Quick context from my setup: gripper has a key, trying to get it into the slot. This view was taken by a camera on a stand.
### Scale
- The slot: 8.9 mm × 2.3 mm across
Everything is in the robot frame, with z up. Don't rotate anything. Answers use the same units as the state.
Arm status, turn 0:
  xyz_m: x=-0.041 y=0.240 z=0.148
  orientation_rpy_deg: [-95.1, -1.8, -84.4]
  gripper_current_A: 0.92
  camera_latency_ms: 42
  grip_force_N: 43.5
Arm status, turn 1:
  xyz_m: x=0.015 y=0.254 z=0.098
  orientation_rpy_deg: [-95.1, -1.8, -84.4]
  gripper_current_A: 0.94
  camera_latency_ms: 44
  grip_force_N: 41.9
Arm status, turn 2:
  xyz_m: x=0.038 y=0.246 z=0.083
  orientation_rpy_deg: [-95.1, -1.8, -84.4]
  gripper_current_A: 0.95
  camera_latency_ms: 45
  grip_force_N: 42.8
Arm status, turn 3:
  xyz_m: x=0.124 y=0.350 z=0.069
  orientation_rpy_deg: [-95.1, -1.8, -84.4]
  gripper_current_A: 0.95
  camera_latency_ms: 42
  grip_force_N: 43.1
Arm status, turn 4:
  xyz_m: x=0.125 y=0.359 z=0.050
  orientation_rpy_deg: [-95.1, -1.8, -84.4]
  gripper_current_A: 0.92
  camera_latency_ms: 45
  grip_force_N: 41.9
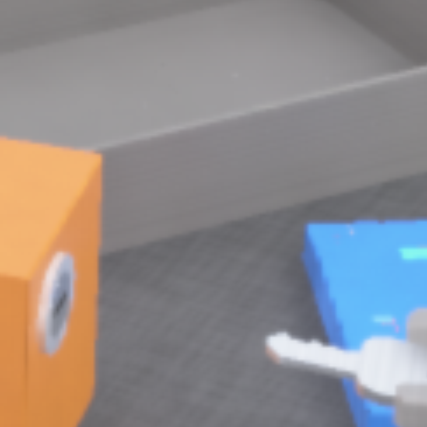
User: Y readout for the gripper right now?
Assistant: 0.359
